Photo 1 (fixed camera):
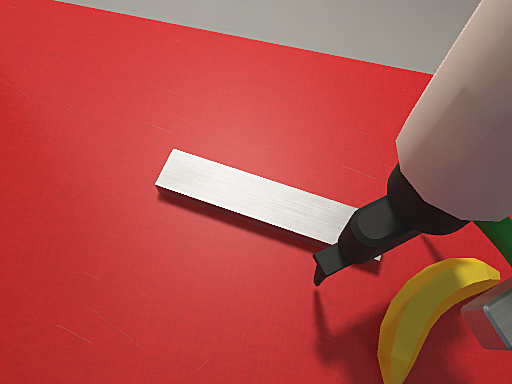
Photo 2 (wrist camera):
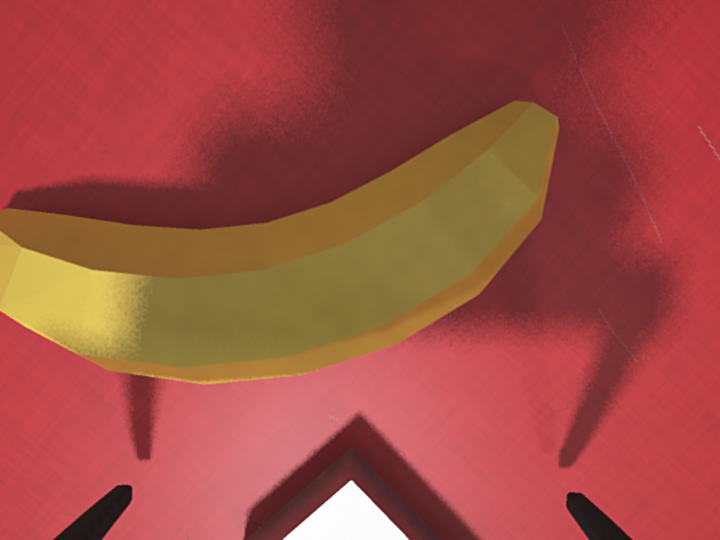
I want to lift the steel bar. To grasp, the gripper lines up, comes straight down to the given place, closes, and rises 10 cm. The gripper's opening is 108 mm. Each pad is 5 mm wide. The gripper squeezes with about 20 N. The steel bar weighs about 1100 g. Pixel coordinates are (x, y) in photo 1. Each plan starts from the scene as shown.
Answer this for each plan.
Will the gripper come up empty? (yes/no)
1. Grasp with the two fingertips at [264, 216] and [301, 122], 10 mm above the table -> yes
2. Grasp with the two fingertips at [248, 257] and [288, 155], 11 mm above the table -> no
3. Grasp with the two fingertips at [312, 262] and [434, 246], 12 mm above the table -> yes
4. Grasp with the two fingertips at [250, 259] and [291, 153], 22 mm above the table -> yes
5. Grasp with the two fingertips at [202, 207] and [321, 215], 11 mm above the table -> yes
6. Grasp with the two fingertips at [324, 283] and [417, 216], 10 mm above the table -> yes
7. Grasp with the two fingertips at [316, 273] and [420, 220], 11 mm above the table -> yes
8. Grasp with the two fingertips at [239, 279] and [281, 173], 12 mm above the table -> no
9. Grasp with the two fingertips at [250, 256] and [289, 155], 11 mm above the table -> no
